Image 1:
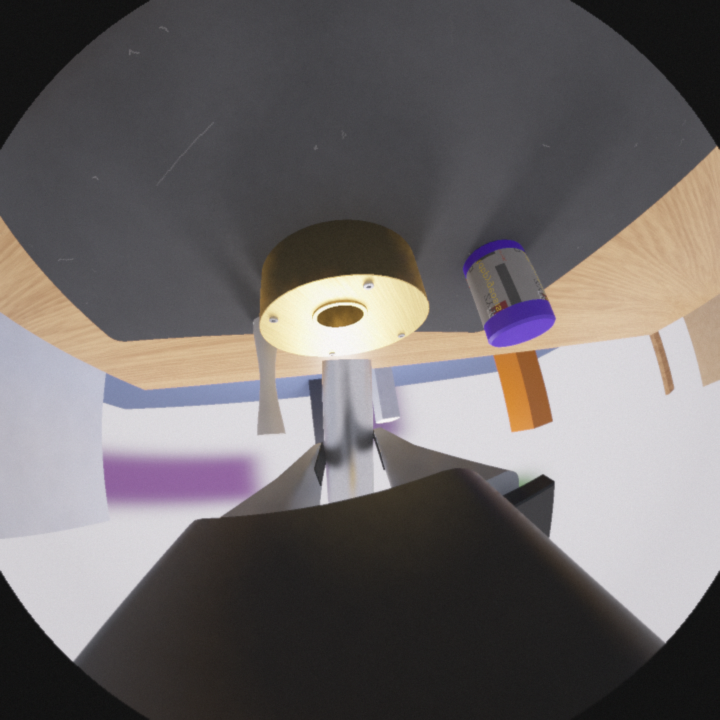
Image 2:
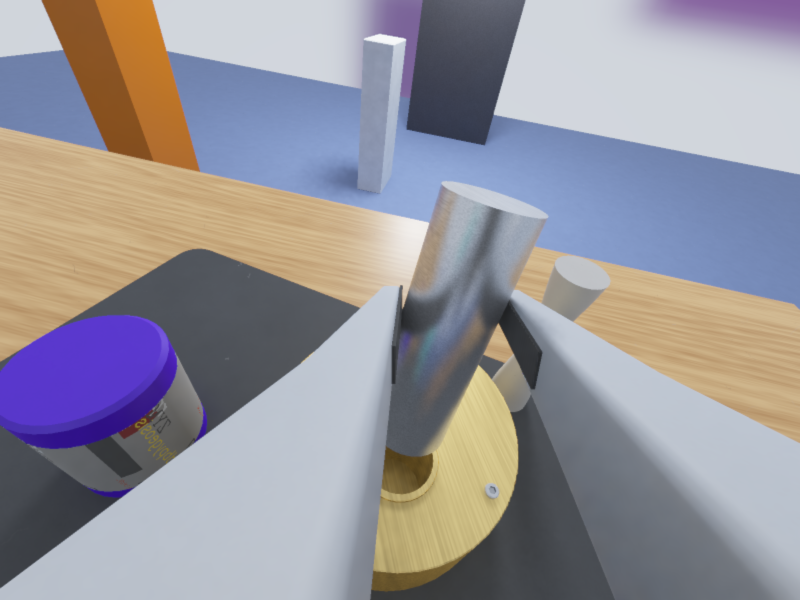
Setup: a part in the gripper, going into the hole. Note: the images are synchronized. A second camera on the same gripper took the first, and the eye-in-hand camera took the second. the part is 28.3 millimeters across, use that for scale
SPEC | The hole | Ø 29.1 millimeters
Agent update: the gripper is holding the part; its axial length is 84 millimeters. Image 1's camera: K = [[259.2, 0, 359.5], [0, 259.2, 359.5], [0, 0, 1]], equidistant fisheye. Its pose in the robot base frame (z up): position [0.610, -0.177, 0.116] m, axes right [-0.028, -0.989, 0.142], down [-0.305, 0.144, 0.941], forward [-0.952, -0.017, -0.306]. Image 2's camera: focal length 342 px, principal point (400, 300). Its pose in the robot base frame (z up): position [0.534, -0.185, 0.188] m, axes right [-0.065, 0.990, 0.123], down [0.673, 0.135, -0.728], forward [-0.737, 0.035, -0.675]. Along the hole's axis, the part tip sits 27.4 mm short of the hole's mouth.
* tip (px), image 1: (346, 360)
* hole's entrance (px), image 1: (340, 317)
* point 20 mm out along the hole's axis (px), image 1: (344, 347)
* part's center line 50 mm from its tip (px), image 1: (349, 446)
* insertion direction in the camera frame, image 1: [-0.14, -0.94, 0.31]
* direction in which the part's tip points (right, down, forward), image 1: [-0.02, -1.00, 0.06]
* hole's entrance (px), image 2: (399, 456)
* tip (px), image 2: (407, 422)
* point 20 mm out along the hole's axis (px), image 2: (405, 434)
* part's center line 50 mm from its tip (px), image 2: (451, 309)
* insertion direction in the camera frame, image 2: [-0.12, 0.73, 0.67]
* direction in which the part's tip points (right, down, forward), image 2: [-0.25, 0.85, 0.46]
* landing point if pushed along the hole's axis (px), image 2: (398, 453)
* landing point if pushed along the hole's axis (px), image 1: (341, 317)
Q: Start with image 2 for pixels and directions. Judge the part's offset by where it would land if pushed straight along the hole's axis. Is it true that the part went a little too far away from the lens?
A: Yes
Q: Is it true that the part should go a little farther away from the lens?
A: No
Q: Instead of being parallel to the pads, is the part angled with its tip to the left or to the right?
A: left
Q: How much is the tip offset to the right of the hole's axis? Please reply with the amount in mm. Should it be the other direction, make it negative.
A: -1
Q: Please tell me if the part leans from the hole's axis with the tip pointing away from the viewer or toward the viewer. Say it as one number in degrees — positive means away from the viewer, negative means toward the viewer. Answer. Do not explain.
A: -16
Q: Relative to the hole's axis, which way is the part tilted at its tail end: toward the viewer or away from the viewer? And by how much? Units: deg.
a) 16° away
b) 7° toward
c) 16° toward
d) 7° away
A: a
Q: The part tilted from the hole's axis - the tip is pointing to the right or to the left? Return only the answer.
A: left
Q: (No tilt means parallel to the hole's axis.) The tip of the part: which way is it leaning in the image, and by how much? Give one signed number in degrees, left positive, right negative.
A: 4°
